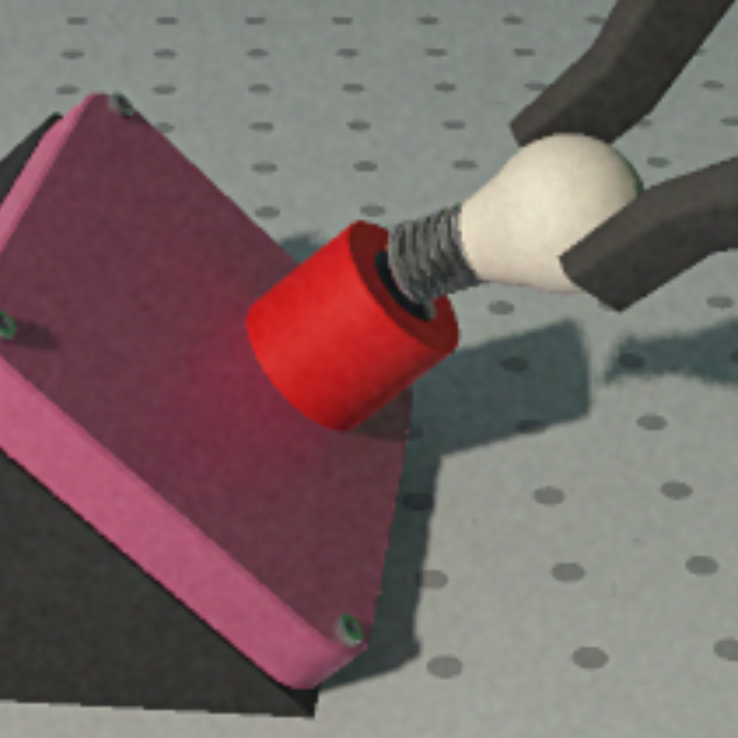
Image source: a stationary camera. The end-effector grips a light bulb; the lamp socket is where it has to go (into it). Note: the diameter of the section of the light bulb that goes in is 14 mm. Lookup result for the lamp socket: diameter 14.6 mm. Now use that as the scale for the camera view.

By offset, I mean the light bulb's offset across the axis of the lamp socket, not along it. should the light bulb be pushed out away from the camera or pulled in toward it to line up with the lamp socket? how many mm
pushed out away from the camera, 5.7 mm
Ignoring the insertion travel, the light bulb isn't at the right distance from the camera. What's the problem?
It's too close to the camera.
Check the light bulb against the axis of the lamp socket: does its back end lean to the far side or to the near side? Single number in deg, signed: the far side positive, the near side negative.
-6
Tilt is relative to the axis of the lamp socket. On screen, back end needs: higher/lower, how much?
Higher, 19°
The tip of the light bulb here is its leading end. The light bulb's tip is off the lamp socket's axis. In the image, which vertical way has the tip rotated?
Up
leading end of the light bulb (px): (408, 263)
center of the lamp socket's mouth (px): (405, 285)
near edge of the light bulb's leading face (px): (391, 274)
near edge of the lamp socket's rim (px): (391, 296)
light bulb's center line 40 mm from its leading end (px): (625, 197)
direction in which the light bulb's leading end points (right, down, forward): [-0.89, 0.25, 0.37]
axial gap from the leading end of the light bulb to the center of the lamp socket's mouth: 5.3 mm
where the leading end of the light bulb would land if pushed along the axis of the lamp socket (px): (384, 282)
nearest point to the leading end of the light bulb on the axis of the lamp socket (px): (427, 267)
